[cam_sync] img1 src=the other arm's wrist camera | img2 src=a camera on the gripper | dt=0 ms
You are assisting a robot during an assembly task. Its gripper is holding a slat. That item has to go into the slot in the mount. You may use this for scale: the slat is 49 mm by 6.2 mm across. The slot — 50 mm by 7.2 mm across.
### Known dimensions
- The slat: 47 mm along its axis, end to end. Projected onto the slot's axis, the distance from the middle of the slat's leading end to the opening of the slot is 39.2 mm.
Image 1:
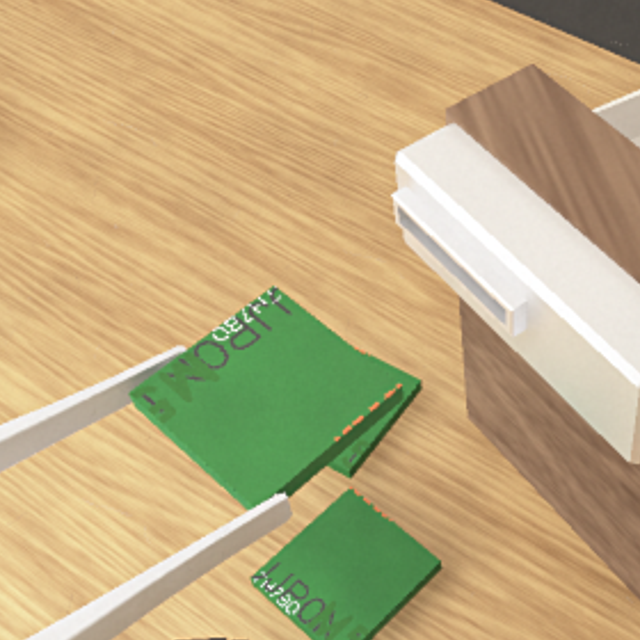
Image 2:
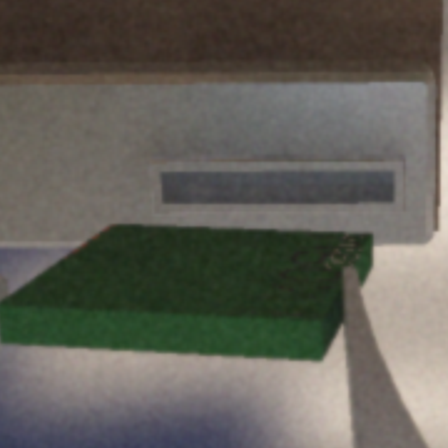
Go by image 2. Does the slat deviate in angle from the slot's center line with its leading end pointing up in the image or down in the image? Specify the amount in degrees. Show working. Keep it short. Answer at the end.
Leading end at [241, 244]
30 mm back along its center line: [191, 296]
If it were straight, that would be at [219, 297]
The difference has a component of 0.6 px up in the image
At about 5.98 px/mm, that's 0.6 / 5.98 = 0.1 mm
Its rear end leans asin(0.1 / 30) = 0° that way
Answer: 0 degrees
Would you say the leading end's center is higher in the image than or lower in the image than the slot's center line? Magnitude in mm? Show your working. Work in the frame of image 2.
Leading end at [241, 244], slot at [277, 187]
Gap along the axis ≈ 39.2 mm
Pushed straight in, it lands at [261, 193]
Its miss has a component of 5.9 px down in the image
Scale that way ≈ 4.54 px/mm
Offset = 5.9 / 4.54 = 1.3 mm
Answer: 1.3 mm lower
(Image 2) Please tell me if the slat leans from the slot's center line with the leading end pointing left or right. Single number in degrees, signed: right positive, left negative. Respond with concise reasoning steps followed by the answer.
Leading end at [241, 244]
30 mm back along its center line: [191, 296]
If it were straight, that would be at [219, 297]
The difference has a component of 28.7 px left
At about 6.3 px/mm, that's 28.7 / 6.3 = 4.6 mm
Its rear end leans asin(4.6 / 30) = 9° that way, so its leading end points right
Answer: 9
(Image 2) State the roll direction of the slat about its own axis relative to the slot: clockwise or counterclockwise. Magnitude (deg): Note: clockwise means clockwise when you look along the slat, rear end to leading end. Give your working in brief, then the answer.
Across its leading end, its midline runs from [113, 239] to [373, 249]
Matched to the slot, that would run from [113, 239] to [373, 249]
So it's rolled about 0°
Answer: 0 degrees
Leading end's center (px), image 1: [337, 340]
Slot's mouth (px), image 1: [450, 264]
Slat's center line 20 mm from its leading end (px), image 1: [278, 387]
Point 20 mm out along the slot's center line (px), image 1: [391, 299]
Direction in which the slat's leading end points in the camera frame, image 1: [0.66, -0.58, 0.48]
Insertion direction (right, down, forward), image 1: [0.76, -0.49, 0.42]
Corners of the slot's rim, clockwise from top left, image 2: [160, 171], [393, 170], [393, 203], [162, 204]
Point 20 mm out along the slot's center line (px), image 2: [269, 211]
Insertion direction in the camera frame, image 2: [0.02, -0.33, 0.95]
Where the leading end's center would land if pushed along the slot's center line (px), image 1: [457, 268]
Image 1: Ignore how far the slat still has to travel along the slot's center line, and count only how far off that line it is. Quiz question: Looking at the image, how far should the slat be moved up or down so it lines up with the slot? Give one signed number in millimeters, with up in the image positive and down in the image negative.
+2.0 mm
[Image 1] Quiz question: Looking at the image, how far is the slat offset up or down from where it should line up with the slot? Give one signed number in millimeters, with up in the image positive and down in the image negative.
-2.0 mm
